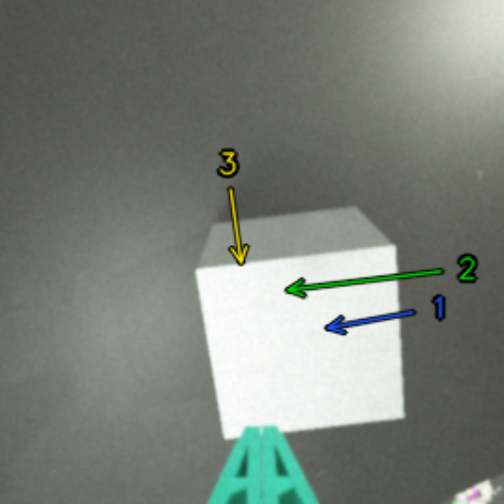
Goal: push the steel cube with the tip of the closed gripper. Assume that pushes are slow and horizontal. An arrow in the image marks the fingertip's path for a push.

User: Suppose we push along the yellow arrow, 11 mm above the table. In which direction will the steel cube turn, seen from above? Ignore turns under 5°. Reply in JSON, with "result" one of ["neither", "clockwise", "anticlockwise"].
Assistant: {"result": "anticlockwise"}

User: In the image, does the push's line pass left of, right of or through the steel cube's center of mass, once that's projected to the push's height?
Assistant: Left of it

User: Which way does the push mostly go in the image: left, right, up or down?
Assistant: down

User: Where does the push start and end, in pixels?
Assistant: From [230, 189] to [241, 262]
